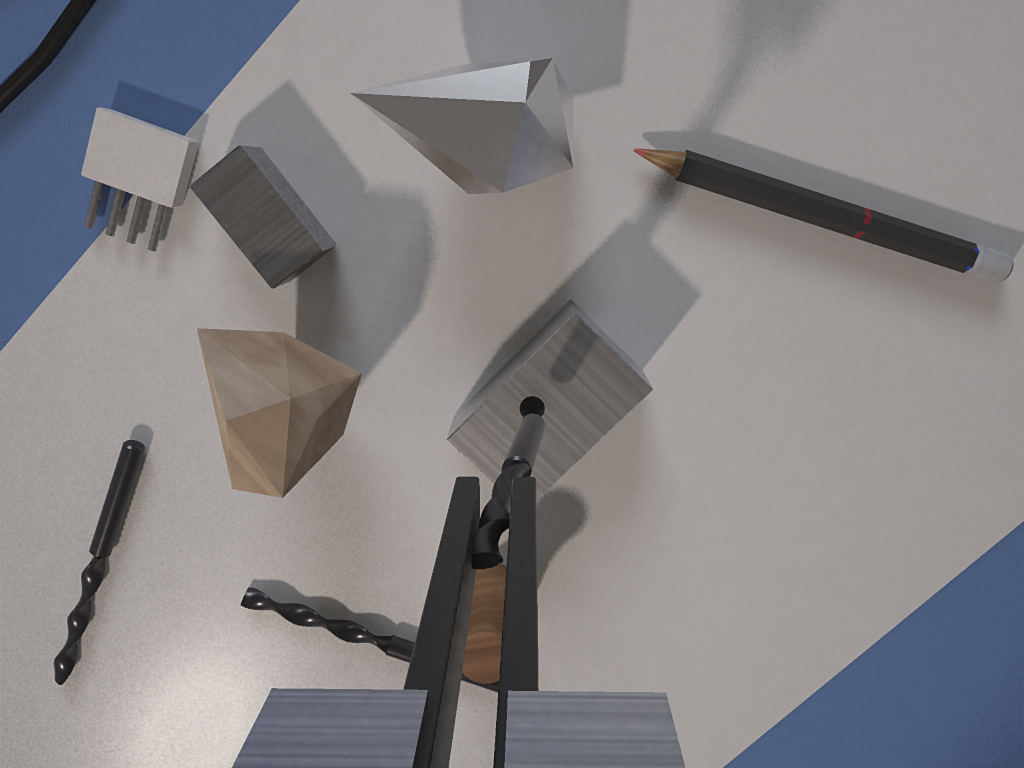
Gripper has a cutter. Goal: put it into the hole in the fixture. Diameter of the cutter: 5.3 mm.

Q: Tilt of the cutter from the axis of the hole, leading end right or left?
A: right
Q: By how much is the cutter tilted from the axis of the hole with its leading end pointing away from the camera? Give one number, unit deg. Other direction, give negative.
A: 1
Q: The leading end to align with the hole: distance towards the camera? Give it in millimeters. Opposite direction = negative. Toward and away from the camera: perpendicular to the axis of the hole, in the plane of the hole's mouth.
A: 1.0
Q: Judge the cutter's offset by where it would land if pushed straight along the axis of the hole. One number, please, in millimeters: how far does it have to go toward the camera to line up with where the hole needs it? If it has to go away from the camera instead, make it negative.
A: +1.0 mm
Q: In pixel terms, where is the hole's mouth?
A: [532, 408]
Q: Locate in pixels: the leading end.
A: [533, 425]
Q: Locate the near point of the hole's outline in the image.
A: [532, 396]
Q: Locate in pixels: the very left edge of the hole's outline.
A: [519, 408]
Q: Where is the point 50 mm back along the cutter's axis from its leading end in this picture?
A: [502, 507]
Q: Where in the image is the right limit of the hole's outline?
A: [544, 408]
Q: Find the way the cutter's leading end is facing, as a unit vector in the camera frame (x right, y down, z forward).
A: [0.12, -0.21, 0.97]
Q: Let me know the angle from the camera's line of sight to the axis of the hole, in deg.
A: 15°
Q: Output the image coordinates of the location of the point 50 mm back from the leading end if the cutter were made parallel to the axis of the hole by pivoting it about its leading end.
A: [533, 515]
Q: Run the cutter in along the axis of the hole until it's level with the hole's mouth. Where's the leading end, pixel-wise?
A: [533, 413]
